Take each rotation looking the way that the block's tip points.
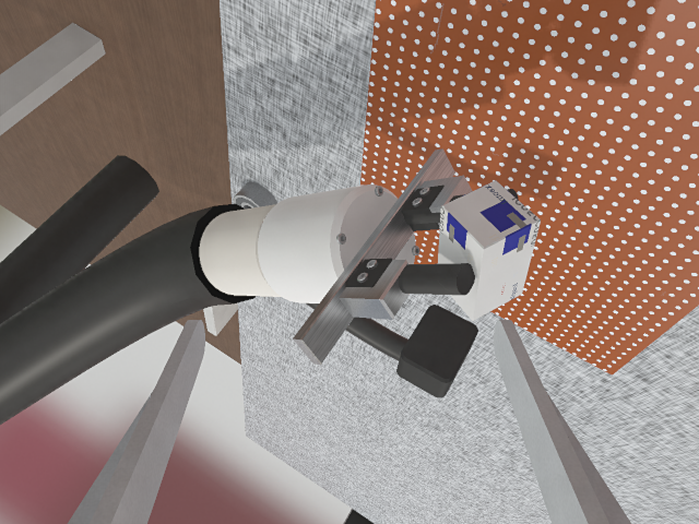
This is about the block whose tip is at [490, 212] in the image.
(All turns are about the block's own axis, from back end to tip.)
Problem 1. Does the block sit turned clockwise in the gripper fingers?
No
